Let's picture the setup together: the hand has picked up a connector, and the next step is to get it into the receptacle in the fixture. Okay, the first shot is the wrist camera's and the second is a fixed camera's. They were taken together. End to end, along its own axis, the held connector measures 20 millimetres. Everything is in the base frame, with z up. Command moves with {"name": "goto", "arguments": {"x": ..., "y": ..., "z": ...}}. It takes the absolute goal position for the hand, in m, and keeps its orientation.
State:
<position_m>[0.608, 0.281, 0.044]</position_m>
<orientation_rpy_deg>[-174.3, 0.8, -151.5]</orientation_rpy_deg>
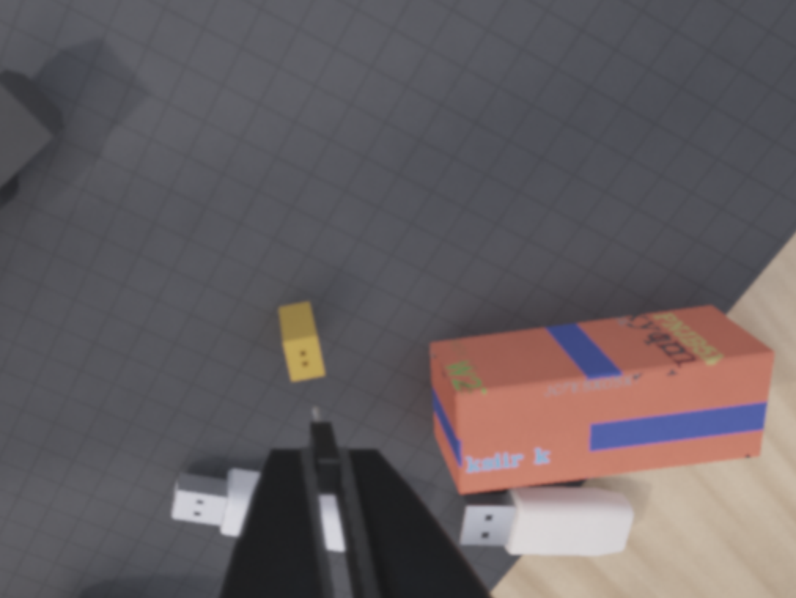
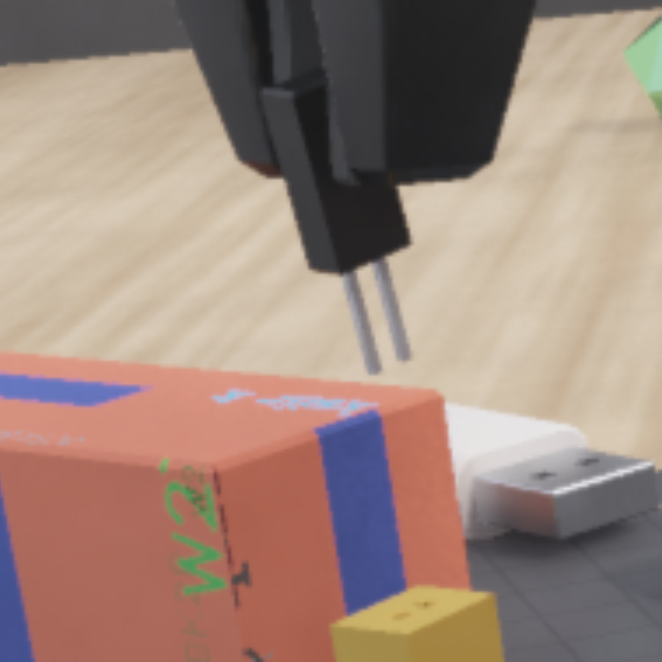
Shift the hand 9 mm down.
{"name": "goto", "arguments": {"x": 0.608, "y": 0.281, "z": 0.035}}
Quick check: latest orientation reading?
[-174.3, 0.8, -151.5]
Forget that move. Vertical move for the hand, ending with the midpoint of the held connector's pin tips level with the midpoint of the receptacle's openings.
{"name": "goto", "arguments": {"x": 0.608, "y": 0.281, "z": 0.027}}
